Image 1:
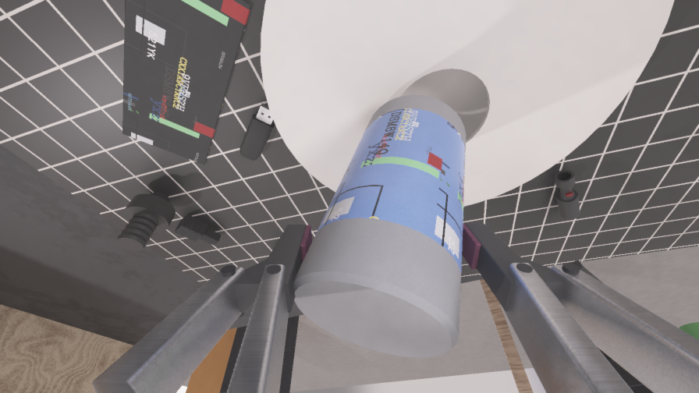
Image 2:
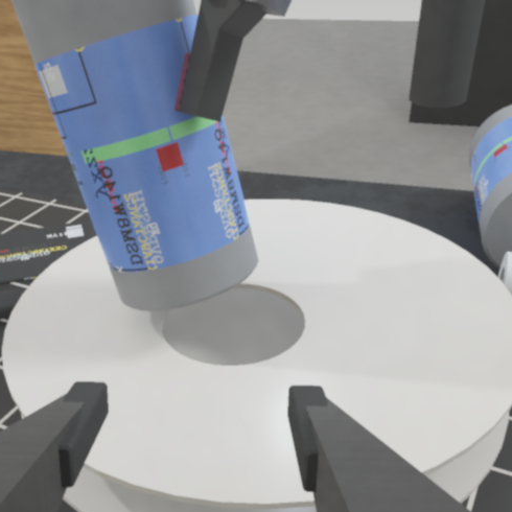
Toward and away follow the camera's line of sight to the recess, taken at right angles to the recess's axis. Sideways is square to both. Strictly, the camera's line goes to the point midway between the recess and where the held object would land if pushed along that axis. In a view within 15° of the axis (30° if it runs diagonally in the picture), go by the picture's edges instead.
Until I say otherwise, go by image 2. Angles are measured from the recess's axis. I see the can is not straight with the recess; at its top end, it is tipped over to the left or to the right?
It is tipped to the left.

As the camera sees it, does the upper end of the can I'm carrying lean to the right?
No

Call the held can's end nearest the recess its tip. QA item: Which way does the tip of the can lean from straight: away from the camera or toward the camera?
The tip leans 12° toward the camera.

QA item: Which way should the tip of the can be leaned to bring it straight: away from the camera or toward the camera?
The tip should be leaned 12° away from the camera.

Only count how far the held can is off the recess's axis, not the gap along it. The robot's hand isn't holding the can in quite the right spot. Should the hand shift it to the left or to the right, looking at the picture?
It should shift it to the right.

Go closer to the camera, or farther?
Closer.
